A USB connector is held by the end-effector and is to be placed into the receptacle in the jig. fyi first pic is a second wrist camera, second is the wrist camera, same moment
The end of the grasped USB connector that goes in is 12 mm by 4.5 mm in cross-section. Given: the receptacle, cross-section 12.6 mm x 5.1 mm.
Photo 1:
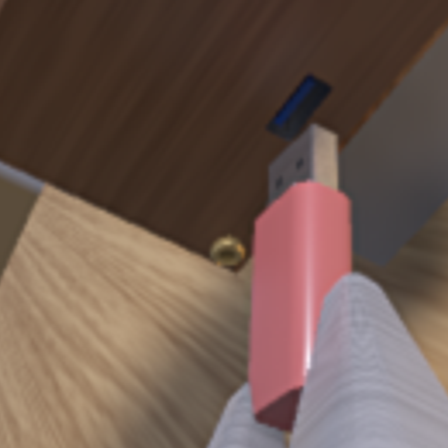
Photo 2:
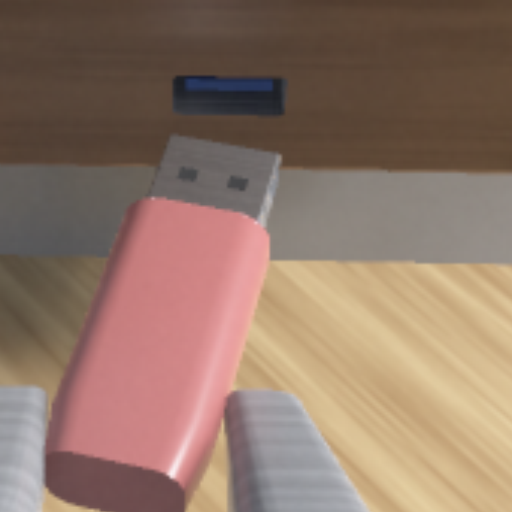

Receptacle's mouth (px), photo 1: [298, 108]
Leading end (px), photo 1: [302, 149]
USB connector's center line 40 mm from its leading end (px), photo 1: [299, 382]
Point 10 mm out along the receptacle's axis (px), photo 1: [302, 142]
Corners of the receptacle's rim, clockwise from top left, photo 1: [308, 72], [335, 87], [289, 142], [263, 128]
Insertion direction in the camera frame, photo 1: [-0.05, -0.70, 0.71]
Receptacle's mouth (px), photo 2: [229, 96]
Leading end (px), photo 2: [224, 158]
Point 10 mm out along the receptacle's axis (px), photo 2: [232, 151]
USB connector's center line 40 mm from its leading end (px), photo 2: [125, 452]
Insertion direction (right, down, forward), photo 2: [0.01, -0.72, 0.69]
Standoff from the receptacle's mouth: 0.0105 m
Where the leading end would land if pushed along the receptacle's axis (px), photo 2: [221, 100]
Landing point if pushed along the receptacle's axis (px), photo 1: [299, 113]
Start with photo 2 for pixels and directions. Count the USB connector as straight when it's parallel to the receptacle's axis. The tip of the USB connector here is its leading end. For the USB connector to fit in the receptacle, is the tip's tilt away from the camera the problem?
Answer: No
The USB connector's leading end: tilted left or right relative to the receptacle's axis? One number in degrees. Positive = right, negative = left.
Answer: 15
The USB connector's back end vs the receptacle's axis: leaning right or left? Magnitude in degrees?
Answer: Left, 15°
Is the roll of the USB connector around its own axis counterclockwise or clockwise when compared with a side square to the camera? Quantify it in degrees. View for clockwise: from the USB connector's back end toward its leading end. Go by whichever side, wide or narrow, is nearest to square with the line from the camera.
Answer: Counterclockwise, 11°
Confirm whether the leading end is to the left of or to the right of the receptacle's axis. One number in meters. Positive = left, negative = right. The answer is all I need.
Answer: 0.0009
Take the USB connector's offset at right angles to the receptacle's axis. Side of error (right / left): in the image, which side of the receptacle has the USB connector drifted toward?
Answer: Left
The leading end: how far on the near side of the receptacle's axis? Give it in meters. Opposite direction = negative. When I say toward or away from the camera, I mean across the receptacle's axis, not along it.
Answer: -0.0005
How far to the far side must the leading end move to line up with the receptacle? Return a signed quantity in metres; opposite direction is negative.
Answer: -0.0005
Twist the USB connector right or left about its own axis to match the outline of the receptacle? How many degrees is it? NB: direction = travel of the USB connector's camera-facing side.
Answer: 0°
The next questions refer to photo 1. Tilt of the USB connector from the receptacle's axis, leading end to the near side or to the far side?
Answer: Near side
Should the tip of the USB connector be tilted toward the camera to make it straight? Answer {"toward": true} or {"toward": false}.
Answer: {"toward": false}
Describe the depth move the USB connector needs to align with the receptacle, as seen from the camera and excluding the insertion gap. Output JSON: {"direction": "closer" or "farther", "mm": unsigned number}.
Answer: {"direction": "closer", "mm": 1.0}
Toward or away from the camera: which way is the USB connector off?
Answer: Away from the camera
